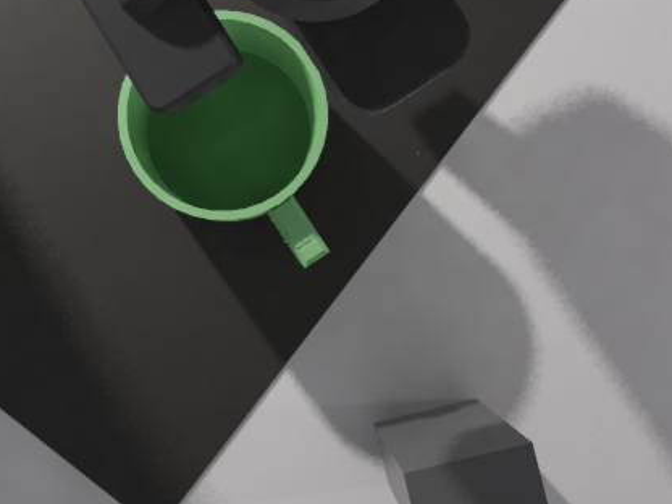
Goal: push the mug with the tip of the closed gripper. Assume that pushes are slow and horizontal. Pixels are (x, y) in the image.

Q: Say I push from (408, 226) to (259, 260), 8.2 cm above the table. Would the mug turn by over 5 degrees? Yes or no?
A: Yes
